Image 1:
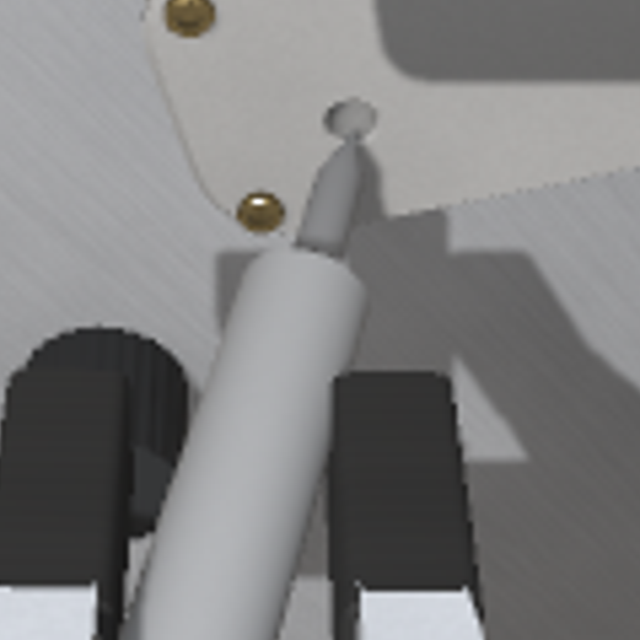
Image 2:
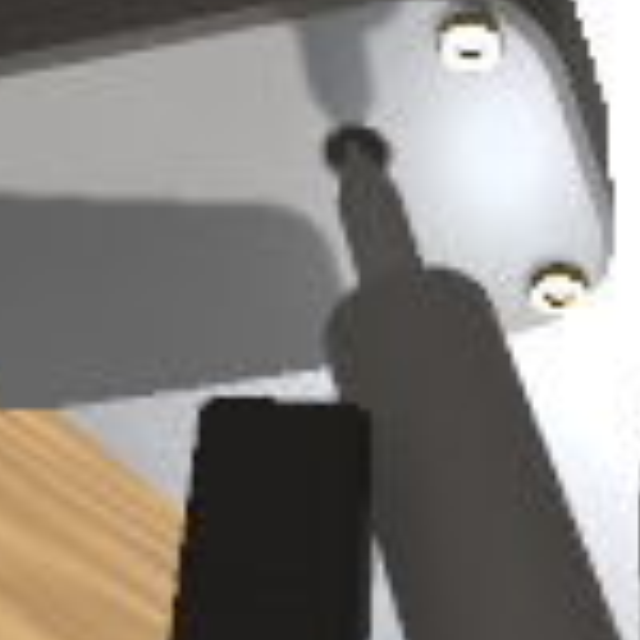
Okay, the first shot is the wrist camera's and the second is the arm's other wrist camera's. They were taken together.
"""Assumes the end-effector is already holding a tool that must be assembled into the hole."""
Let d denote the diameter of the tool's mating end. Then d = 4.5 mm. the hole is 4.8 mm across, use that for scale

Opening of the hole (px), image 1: (351, 123)
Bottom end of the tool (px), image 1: (353, 133)
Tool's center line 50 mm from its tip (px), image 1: (218, 575)
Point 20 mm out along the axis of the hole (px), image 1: (362, 274)
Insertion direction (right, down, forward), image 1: [0.01, -0.63, 0.77]
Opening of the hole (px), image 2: (355, 153)
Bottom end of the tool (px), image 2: (351, 145)
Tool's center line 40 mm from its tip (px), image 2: (478, 543)
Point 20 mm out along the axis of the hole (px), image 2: (336, 348)
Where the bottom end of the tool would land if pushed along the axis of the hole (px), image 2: (351, 143)
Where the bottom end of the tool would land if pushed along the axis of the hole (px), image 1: (353, 132)

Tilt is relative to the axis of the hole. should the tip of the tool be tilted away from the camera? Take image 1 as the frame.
yes

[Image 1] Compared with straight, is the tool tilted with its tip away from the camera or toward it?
It's tilted with its tip toward the camera.

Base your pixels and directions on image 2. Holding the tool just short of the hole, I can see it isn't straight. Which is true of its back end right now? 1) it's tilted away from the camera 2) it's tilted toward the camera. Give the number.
2

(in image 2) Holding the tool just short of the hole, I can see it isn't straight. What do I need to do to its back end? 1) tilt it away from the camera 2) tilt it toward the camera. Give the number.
1
